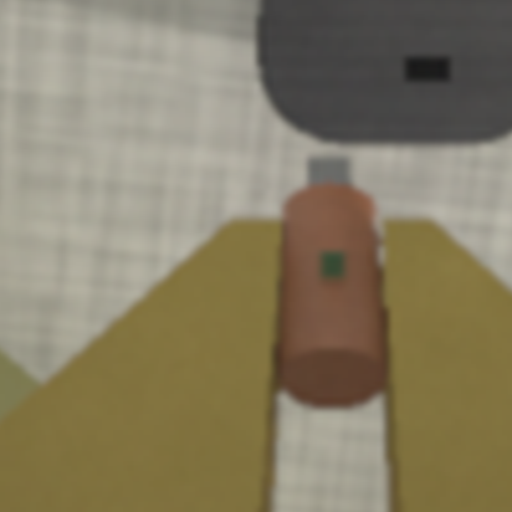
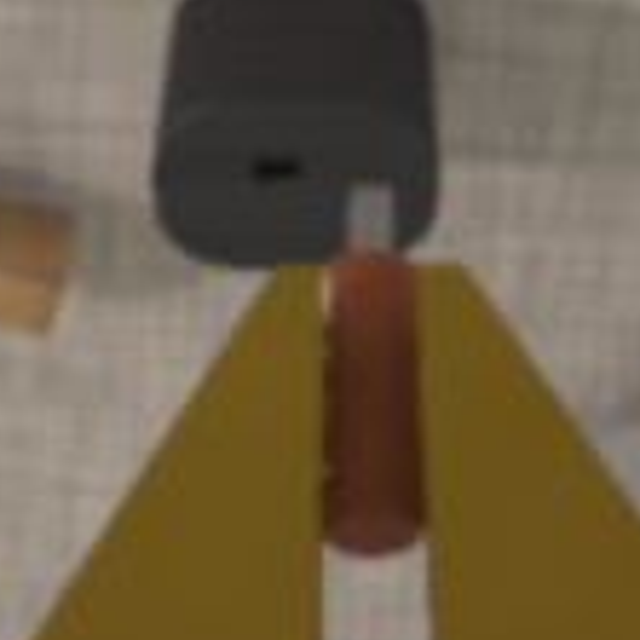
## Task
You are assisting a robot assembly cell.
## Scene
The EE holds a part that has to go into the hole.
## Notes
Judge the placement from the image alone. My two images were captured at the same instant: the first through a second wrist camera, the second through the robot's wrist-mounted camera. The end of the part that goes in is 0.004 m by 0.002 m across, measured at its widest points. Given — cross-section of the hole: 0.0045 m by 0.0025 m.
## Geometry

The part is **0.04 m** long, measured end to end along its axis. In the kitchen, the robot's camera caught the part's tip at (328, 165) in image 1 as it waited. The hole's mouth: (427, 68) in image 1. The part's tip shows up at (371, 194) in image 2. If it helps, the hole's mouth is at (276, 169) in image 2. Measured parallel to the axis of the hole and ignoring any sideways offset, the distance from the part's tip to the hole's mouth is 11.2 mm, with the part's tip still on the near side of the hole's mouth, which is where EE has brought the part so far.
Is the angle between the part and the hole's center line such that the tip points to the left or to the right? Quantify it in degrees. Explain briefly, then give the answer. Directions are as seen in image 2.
Tip at (371, 194)
30 mm back along its center line: (372, 437)
If it were straight, that would be at (376, 428)
The difference has a component of 4.0 px to the left
At about 12.4 px/mm, that's 4.0 / 12.4 = 0.3 mm
Its rear end leans asin(0.3 / 30) = 1° that way, so its tip points to the right
=> Right, 1°

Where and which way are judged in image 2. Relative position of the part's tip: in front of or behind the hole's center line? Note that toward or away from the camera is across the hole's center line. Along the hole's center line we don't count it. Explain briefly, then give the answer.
Image 2: tip at (371, 194), hole at (276, 169)
Image 1: tip at (328, 165), hole at (427, 68)
Let g be the gap along the axis, d the offset away from image 2's camera, and s the offset to the right in image 2
s ≈ 9.3 mm
In image 2 it looks 1.9 mm out along the axis: 0.6 g + 0.8 d - 0.03 s = 1.9
In image 1 it looks 7.4 mm out along the axis: 0.35 g - 0.92 d - 0.19 s = 7.4
Solving: g = 11.2 mm, d = -5.7 mm
=> In front
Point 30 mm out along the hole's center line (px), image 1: (447, 197)
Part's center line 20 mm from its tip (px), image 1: (330, 257)
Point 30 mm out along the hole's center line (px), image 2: (265, 383)
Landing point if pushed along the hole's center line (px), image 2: (370, 123)
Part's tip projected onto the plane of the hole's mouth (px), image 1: (329, 119)

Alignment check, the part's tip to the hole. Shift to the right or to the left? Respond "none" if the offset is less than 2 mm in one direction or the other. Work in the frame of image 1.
Right

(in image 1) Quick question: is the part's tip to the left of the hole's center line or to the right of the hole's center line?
Left
